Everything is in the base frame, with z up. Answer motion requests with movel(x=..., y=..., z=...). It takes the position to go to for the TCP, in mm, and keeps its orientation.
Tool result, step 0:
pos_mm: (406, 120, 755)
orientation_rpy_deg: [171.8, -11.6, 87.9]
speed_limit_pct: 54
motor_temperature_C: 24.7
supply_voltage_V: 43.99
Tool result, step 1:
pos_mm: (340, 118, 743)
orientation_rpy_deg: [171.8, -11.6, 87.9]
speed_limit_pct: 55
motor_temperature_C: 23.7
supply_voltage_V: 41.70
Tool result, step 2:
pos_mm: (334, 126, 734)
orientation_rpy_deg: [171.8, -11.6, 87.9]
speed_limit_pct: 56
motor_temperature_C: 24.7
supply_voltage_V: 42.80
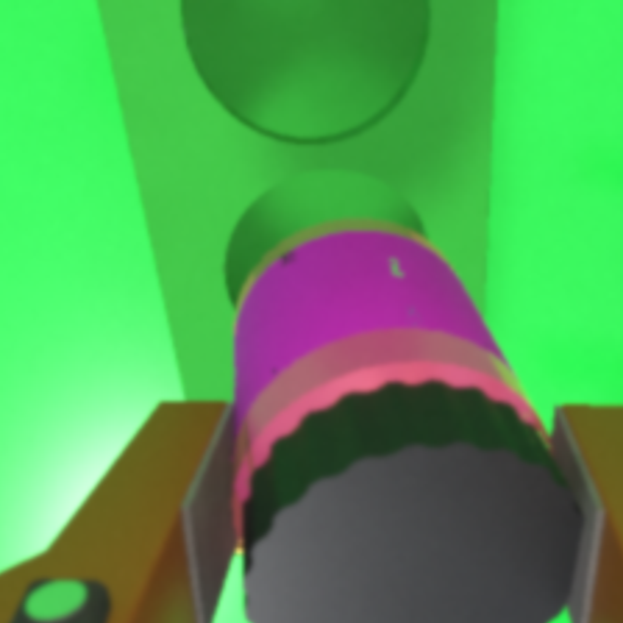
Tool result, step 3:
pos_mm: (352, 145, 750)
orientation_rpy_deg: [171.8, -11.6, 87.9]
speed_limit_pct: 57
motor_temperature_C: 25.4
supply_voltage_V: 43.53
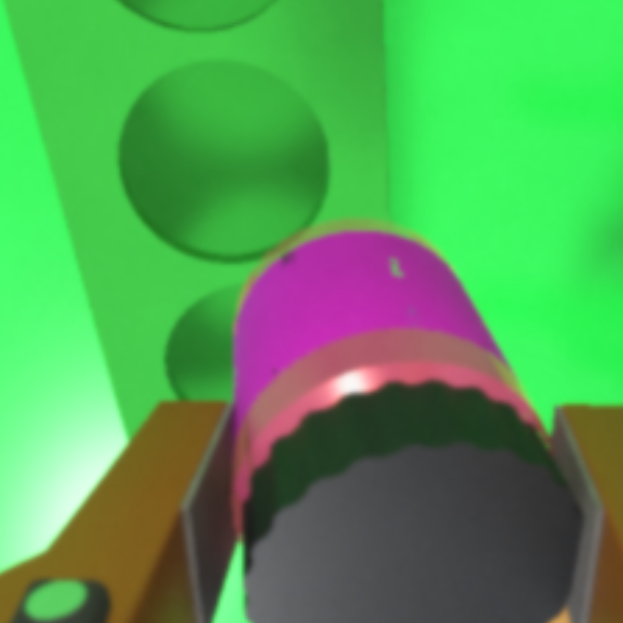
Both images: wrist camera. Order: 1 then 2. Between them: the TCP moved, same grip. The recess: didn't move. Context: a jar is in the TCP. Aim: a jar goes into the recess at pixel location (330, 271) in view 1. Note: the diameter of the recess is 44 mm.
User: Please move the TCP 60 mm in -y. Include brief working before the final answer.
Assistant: Now at (352, 145, 750)
Move by (0, -60, 0)
x: 352 + 0 = 352
y: 145 - 60 = 85
z: 750 + 0 = 750
Answer: movel(x=352, y=85, z=750)
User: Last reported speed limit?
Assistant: 57%
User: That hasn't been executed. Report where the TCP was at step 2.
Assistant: (334, 126, 734)
